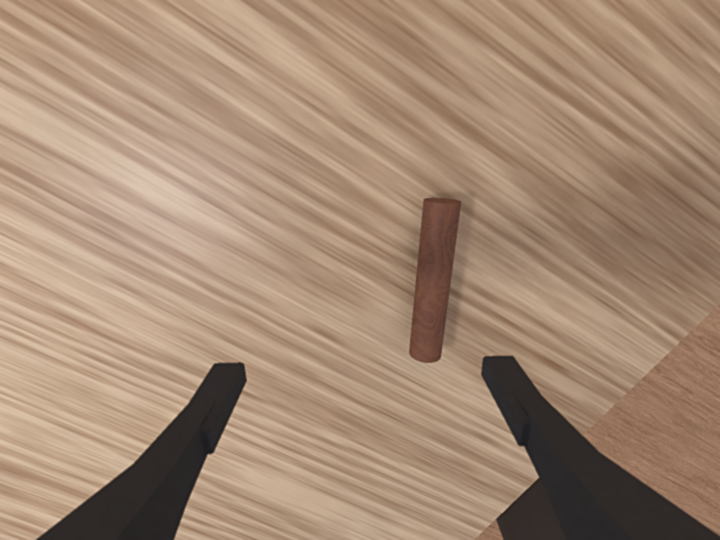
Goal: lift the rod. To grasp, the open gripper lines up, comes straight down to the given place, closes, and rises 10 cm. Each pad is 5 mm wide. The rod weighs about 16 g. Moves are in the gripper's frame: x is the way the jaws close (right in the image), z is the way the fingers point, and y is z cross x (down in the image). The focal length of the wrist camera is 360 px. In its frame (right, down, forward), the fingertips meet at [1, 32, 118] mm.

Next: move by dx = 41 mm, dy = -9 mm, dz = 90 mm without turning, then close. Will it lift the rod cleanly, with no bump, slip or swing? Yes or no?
Yes
